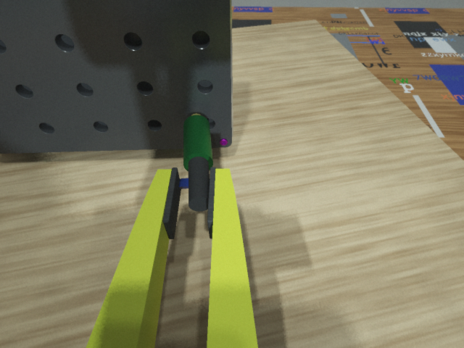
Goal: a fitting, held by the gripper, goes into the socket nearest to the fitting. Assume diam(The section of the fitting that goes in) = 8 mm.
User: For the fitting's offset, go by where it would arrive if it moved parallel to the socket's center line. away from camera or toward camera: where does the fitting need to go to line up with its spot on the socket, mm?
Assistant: away from camera, 3.7 mm

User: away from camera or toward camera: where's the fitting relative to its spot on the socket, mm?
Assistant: toward camera, 3.7 mm

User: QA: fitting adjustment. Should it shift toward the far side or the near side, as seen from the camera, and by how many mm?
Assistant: Far side, 3.7 mm

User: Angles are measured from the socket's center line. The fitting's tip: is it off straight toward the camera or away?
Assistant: Away, by 3°.

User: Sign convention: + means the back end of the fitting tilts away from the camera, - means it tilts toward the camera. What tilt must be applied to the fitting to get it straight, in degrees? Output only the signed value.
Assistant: +3

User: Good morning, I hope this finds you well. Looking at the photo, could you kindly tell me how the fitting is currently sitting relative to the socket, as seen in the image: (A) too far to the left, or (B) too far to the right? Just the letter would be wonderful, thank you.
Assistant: A

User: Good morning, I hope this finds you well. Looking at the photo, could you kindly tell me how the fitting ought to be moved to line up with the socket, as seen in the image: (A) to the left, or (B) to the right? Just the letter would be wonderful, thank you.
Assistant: B

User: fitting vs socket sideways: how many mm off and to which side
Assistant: 7.5 mm, left

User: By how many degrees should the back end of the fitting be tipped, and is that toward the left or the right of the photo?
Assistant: 4°, toward the left.

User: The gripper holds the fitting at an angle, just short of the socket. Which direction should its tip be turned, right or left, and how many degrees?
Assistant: Right, 4 degrees
